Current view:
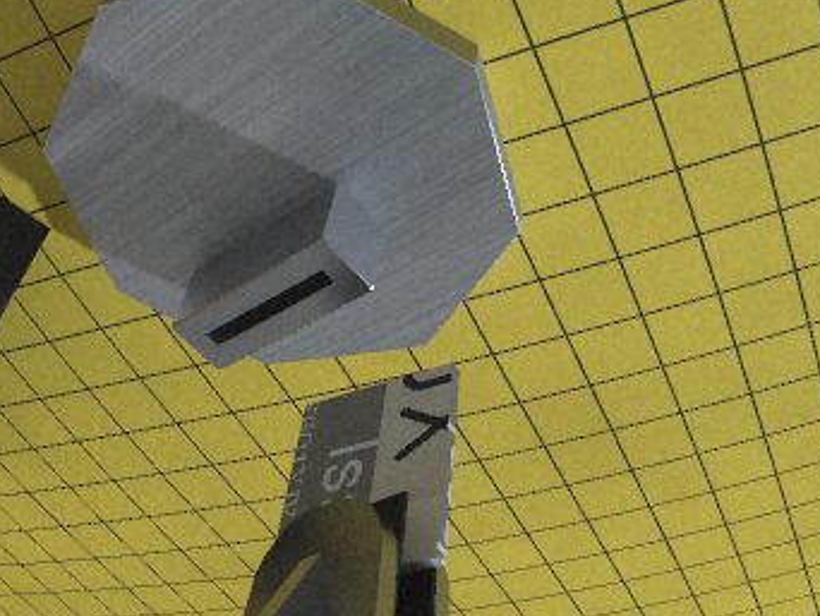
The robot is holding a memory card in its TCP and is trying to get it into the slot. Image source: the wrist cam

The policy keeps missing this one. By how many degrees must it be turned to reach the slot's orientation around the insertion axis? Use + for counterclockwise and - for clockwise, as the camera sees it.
10°

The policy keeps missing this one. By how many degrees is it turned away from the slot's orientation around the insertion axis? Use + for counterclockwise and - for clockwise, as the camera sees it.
-10°

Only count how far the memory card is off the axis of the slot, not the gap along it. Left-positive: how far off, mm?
-18.6 mm

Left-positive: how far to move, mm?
18.6 mm

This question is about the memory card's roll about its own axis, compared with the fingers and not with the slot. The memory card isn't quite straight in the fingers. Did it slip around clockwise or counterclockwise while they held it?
It slipped around clockwise, 10 degrees.

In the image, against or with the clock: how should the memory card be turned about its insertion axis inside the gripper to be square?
against the clock

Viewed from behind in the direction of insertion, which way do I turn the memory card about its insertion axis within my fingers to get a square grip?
Anticlockwise
